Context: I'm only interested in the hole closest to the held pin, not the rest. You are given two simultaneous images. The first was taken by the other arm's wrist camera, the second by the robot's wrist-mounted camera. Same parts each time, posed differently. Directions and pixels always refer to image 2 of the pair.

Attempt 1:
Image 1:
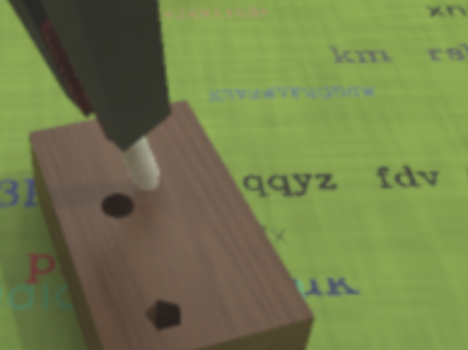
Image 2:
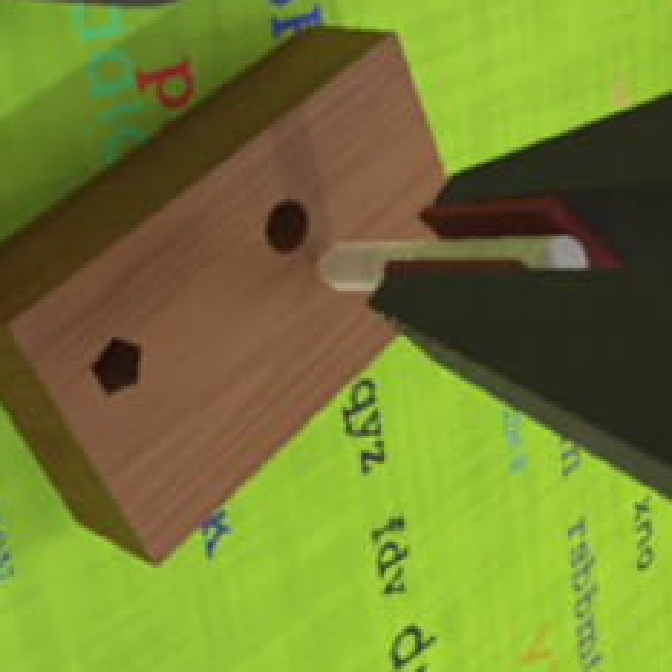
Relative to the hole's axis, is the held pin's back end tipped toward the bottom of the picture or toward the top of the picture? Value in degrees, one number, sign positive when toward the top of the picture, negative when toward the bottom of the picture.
7
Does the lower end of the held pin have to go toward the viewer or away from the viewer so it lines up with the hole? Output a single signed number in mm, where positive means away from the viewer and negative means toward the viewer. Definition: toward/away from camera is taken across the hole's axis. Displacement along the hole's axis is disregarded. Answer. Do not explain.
-8
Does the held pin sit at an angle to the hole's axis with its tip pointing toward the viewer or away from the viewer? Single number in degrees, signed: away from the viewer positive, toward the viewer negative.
17
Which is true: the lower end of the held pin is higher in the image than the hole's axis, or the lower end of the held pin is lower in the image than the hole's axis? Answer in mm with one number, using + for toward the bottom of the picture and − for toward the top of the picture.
4
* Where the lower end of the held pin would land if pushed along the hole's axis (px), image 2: (319, 263)
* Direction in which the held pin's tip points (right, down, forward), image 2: [-0.55, 0.00, 0.83]
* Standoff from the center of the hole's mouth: 2 mm

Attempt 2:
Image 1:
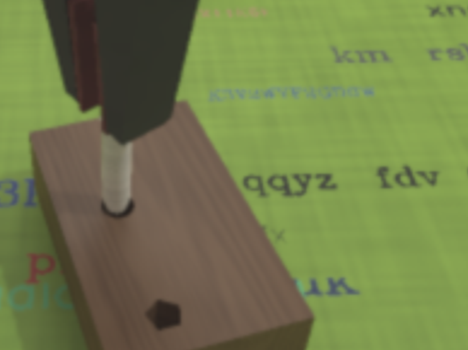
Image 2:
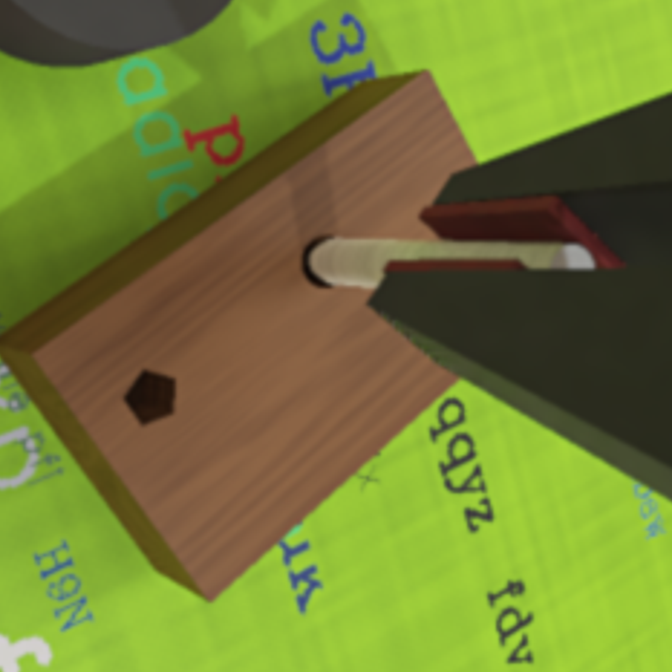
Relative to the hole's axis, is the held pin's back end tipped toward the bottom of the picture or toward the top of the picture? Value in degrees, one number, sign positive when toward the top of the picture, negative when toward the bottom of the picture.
0
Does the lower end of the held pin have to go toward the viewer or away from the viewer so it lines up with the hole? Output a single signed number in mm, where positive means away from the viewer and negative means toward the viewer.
0
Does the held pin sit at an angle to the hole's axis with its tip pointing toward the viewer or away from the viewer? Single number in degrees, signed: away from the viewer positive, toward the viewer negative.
0
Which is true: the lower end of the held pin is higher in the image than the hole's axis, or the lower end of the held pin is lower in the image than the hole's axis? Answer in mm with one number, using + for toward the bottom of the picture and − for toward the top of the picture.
0
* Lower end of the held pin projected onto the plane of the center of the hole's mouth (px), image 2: (322, 260)
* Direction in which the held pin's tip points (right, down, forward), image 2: [-0.59, -0.03, 0.81]
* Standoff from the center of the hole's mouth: 0 mm

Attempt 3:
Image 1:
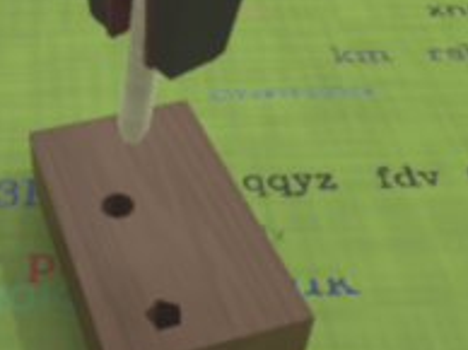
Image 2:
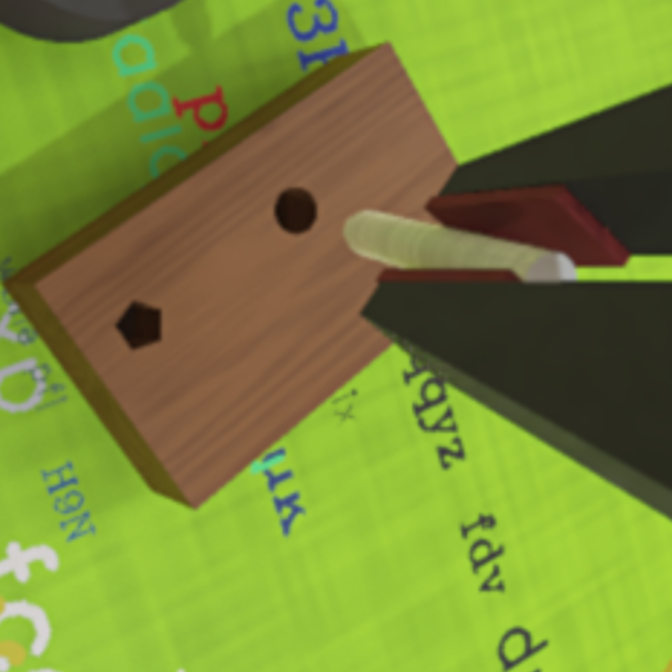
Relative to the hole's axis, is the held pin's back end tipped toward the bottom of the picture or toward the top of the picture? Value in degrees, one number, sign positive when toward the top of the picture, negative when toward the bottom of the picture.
-7
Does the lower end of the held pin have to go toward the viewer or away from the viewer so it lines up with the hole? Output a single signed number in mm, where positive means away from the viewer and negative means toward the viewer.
2
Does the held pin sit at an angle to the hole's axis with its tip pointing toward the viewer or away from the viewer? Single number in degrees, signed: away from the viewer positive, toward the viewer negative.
7
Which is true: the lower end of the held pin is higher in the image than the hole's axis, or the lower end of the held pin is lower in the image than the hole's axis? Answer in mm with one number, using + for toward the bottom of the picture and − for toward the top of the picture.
3
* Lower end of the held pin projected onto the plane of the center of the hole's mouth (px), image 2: (285, 233)
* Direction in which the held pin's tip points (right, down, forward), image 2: [-0.46, -0.13, 0.88]
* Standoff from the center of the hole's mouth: 24 mm

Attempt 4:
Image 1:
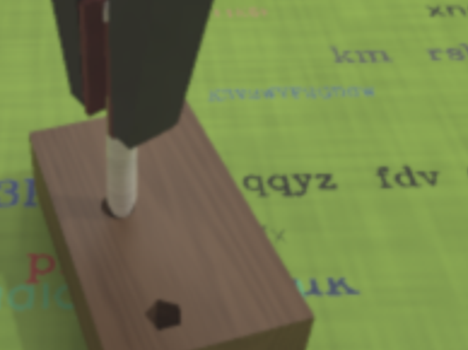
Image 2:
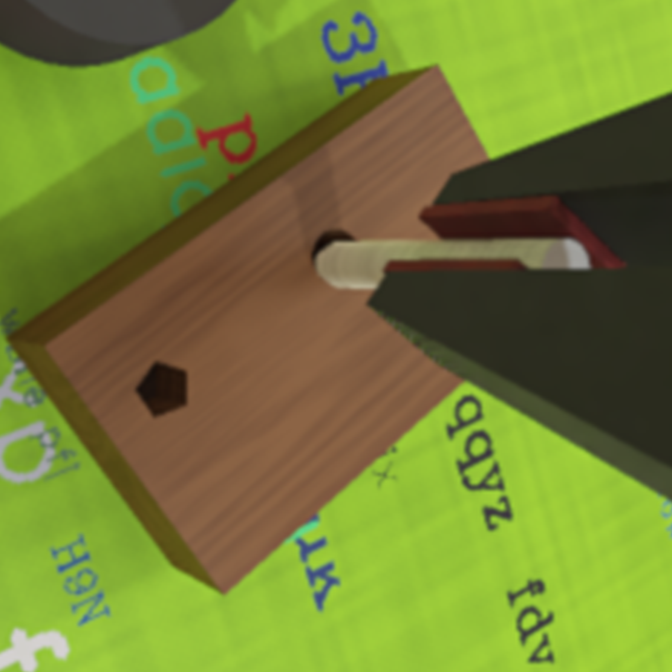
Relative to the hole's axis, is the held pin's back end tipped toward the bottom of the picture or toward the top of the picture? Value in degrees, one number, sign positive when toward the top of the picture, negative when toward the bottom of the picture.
0
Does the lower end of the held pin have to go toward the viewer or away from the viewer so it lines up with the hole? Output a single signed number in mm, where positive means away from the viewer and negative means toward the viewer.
1
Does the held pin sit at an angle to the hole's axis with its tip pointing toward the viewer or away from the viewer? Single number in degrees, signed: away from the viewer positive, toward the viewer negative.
0
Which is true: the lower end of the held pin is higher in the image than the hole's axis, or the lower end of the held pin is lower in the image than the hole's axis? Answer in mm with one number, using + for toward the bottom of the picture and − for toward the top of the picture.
1
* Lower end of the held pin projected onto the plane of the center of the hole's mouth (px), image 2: (328, 264)
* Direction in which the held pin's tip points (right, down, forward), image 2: [-0.56, -0.01, 0.83]
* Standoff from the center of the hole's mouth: 0 mm

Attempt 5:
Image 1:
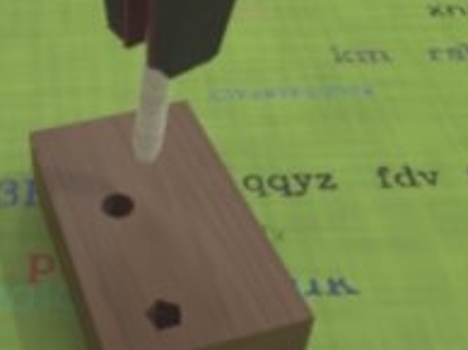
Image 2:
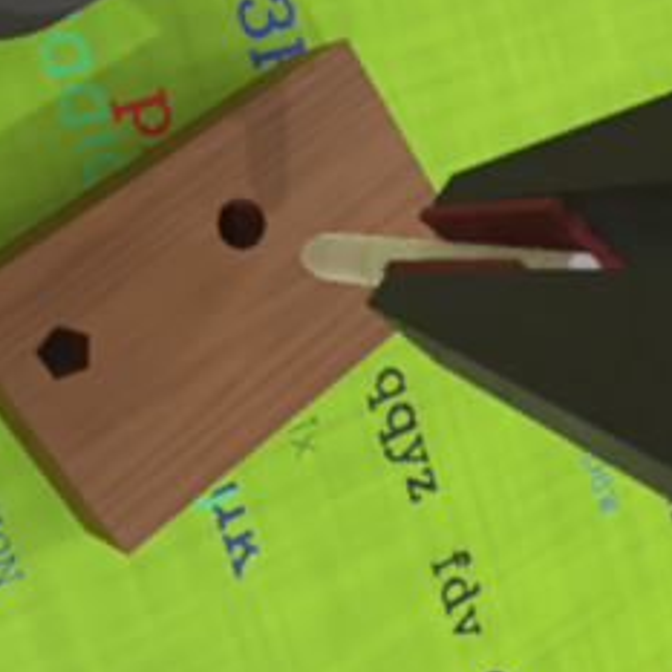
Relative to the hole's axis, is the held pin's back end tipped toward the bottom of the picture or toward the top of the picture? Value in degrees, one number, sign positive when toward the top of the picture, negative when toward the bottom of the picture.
-4
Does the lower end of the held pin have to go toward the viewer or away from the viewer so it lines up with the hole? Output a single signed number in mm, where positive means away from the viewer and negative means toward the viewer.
-6
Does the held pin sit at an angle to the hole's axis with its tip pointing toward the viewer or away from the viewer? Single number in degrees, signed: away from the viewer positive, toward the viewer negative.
-5
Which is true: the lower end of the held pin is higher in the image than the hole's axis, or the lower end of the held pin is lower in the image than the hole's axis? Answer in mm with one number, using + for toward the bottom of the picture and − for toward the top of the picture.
5
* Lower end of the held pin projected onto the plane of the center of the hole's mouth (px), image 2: (280, 255)
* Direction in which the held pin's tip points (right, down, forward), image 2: [-0.63, -0.06, 0.77]
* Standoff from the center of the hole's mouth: 11 mm

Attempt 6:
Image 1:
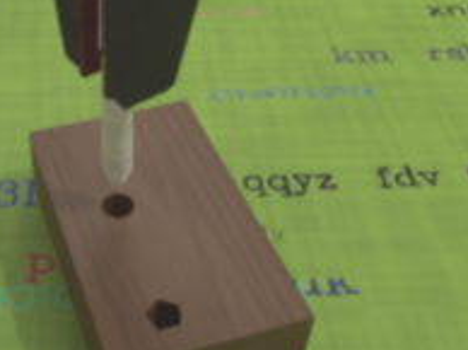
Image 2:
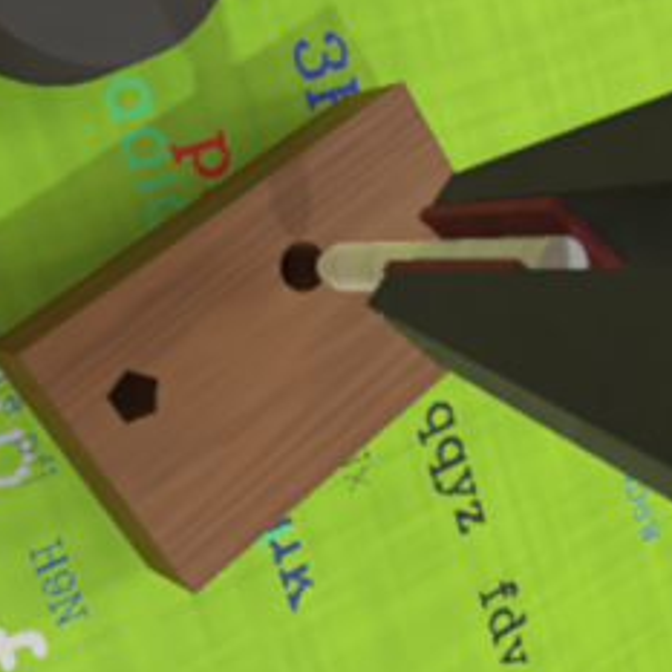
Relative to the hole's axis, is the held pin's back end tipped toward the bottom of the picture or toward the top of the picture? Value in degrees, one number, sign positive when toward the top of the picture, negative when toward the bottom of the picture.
0
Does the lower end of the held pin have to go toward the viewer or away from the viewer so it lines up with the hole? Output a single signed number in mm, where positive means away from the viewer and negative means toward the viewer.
0
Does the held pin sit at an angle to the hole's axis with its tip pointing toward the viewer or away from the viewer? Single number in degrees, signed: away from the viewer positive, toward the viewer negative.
0
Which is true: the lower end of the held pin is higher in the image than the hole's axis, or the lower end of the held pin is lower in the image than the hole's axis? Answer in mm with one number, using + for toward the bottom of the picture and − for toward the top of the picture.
0
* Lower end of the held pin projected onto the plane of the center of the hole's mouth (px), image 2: (303, 266)
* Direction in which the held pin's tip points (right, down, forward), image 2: [-0.55, 0.00, 0.83]
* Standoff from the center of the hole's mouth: 9 mm
